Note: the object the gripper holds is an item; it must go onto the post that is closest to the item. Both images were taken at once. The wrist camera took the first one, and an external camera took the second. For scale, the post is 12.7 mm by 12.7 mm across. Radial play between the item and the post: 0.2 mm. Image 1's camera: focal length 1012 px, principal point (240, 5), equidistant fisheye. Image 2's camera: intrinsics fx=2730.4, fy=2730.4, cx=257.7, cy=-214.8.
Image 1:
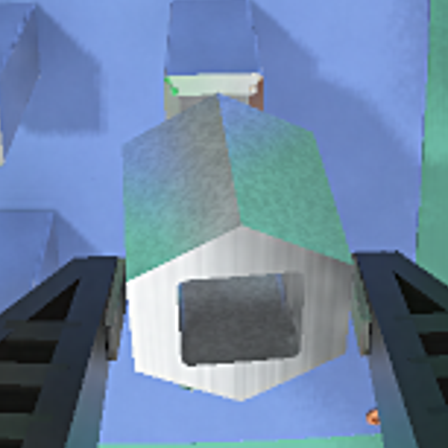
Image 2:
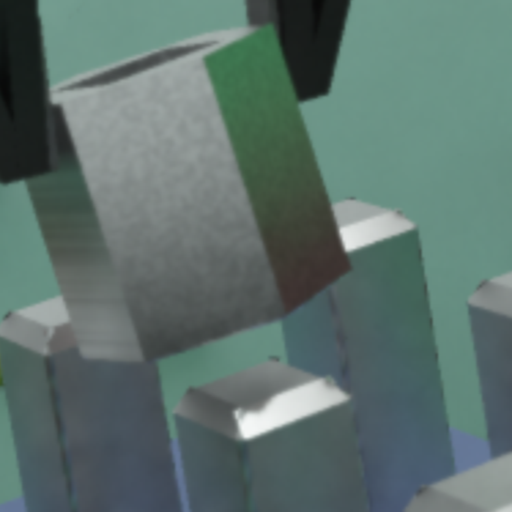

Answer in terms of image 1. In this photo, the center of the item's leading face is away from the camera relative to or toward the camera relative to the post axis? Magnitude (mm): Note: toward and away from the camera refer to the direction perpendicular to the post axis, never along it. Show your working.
Image 1: leading end at (218, 181), post at (214, 126)
Image 2: leading end at (218, 316), post at (258, 383)
Let g be the gap along the axis, d the offset away from image 1's camera, and s the offset to the right in image 1
s ≈ 0.2 mm
In image 1 it looks 6.9 mm out along the axis: 0.41 g + 0.91 d = 6.9
In image 2 it looks 6.7 mm out along the axis: 0.94 g + 0.29 d - 0.16 s = 6.7
Solving: g = 5.6 mm, d = 5.1 mm
Answer: away, 5.1 mm

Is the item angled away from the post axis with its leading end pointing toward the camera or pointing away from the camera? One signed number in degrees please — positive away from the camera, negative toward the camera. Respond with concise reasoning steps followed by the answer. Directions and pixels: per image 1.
If it were straight, the item would be seen about 27° from end-on
It's seen about 38° from end-on
Its rear end leans 38 - 27 = 11° away from the camera, so its leading end points toward the camera
Answer: -11

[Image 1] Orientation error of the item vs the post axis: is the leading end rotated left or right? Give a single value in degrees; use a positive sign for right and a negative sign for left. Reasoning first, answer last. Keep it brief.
Leading end at (218, 181)
20 mm back along its center line: (236, 290)
If it were straight, that would be at (222, 265)
The difference has a component of 12.8 px right
At about 9.33 px/mm, that's 12.8 / 9.33 = 1.4 mm
Its rear end leans asin(1.4 / 20) = 4° that way, so its leading end points left
Answer: -4
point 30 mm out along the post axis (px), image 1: (219, 246)
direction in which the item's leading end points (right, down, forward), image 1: [-0.11, -0.46, 0.88]
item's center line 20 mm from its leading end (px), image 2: (152, 114)
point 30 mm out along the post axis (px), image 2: (206, 70)
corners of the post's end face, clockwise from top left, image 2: (181, 388), (275, 354), (335, 377), (239, 413)
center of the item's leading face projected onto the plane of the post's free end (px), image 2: (227, 372)
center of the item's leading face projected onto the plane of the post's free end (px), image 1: (217, 161)

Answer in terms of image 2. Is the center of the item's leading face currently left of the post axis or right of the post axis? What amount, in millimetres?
left, 2.7 mm

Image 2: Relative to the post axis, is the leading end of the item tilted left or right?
right

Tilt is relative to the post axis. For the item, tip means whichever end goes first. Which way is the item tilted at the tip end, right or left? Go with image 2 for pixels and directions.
Right
